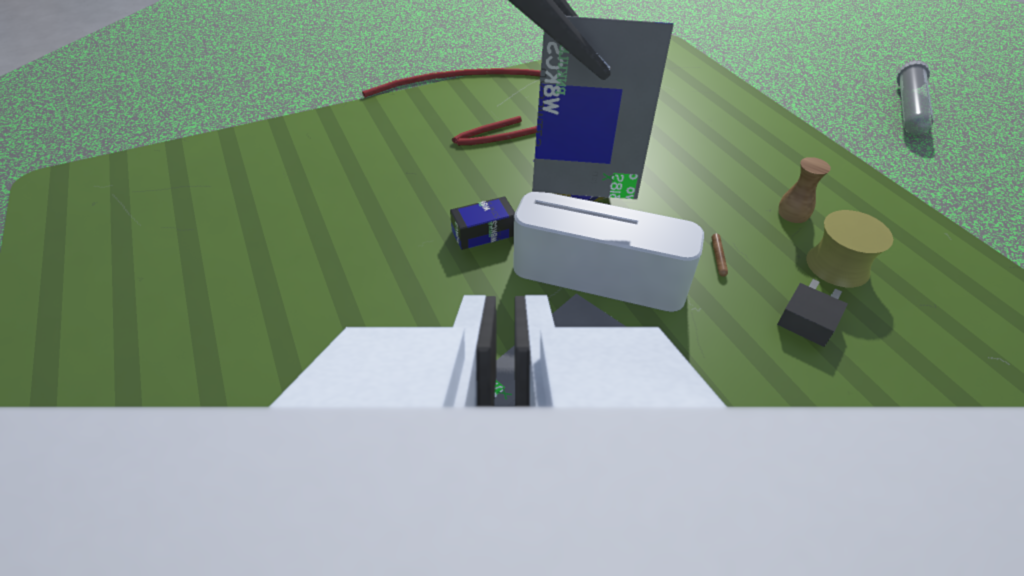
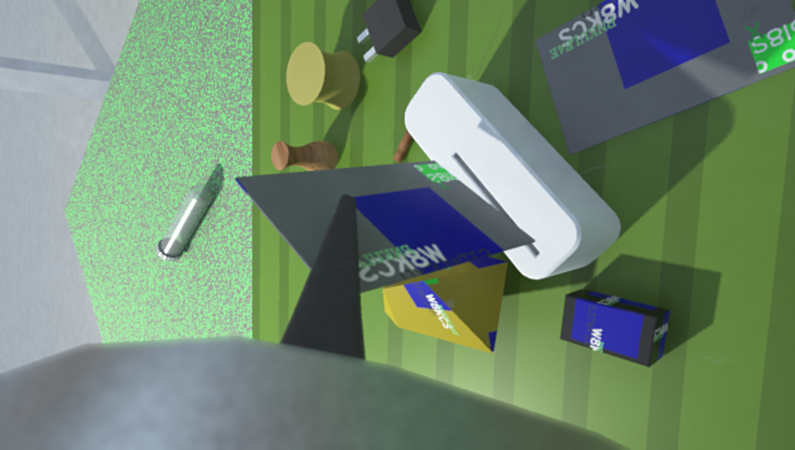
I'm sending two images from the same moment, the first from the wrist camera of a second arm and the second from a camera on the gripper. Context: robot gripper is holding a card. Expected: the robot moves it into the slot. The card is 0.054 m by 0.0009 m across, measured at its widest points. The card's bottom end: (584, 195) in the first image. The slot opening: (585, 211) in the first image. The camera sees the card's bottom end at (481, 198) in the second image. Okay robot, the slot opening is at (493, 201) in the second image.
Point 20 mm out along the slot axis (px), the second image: (464, 202)
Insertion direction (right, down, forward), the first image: [-0.01, 0.68, 0.73]
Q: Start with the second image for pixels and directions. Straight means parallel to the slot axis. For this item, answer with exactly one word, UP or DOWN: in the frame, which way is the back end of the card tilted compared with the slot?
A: DOWN
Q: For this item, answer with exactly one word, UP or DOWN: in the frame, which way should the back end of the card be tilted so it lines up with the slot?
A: UP
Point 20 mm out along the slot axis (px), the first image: (589, 181)
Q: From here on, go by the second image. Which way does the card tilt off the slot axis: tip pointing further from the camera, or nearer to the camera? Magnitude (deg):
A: Nearer, 5 degrees
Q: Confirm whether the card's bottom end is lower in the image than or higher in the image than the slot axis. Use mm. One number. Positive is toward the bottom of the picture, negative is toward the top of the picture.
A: -1.3
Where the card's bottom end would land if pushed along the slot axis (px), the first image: (582, 215)
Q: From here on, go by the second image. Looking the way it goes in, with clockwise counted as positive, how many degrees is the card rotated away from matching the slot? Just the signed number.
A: -13
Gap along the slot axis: 13.2 mm
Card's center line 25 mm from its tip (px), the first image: (590, 151)
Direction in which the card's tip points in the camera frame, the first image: [-0.04, 0.76, 0.65]
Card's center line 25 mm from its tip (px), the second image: (436, 206)
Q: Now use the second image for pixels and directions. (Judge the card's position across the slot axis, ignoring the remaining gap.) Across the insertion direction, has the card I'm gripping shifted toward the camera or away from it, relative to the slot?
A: It has shifted toward the camera.
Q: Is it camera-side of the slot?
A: Yes.
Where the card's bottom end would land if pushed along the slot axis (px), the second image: (500, 197)
